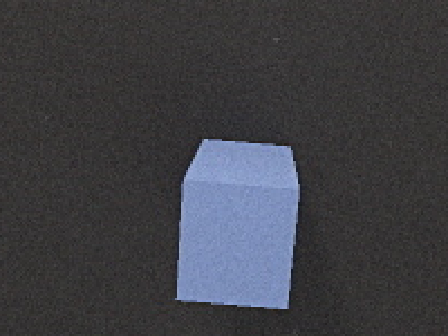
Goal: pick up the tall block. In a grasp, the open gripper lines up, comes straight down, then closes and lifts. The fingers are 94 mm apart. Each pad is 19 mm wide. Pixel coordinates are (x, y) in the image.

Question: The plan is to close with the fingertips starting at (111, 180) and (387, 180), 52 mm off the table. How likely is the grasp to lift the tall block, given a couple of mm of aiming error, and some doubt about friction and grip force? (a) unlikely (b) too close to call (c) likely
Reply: c
